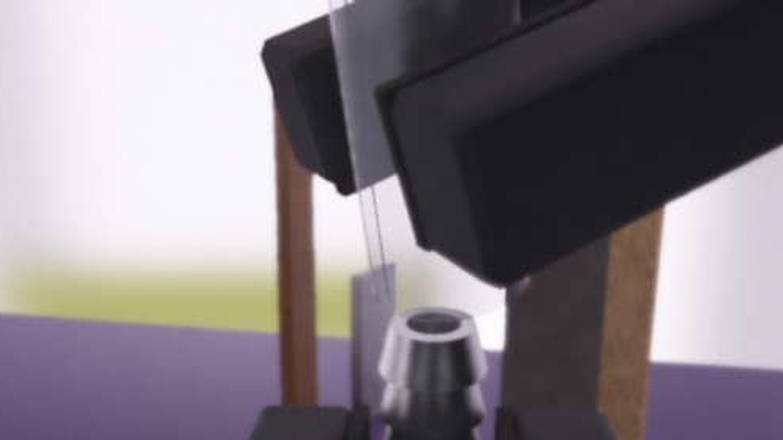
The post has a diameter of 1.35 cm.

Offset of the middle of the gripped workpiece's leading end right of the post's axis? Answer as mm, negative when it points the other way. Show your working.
Leading end at [450, 282], post at [433, 323]
Gap along the axis ≈ 8.6 mm
Pushed straight on, it lands at [448, 355]
Its miss has a component of 15.3 px right
Scale that way ≈ 8.57 px/mm
Offset = 15.3 / 8.57 = 1.8 mm
Answer: 1.8

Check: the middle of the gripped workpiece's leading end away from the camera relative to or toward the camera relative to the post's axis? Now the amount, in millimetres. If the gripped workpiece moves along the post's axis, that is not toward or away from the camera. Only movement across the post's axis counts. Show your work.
Leading end at [450, 282], post at [433, 323]
Gap along the axis ≈ 8.6 mm
Pushed straight on, it lands at [448, 355]
Its miss has a component of 31.5 px toward the camera
Scale that way ≈ 3.56 px/mm
Offset = 31.5 / 3.56 = 8.8 mm
Answer: Toward, 8.8 mm

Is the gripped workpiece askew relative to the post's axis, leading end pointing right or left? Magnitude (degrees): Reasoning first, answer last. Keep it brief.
Leading end at [450, 282]
20 mm back along its center line: [432, 93]
If it were straight, that would be at [455, 85]
The difference has a component of 23.2 px left
At about 10.5 px/mm, that's 23.2 / 10.5 = 2.2 mm
Its back end leans asin(2.2 / 20) = 6° that way, so its leading end points right
Answer: Right, 6°

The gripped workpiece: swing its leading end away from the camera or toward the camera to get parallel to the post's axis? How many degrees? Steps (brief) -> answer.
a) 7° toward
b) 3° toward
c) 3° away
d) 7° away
If it were straight, the gripped workpiece would be seen about 69° from end-on
It's seen about 62° from end-on
Its back end leans 69 - 62 = 7° toward the camera, so its leading end points away from the camera
Answer: a

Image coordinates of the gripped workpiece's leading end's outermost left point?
[373, 289]

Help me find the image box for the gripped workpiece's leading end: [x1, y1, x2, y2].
[373, 246, 529, 323]

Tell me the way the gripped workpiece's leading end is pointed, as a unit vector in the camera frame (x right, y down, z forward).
[0.12, 0.77, 0.62]

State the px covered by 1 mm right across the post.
8.3

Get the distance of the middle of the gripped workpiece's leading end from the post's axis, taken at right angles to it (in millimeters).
9.0 mm
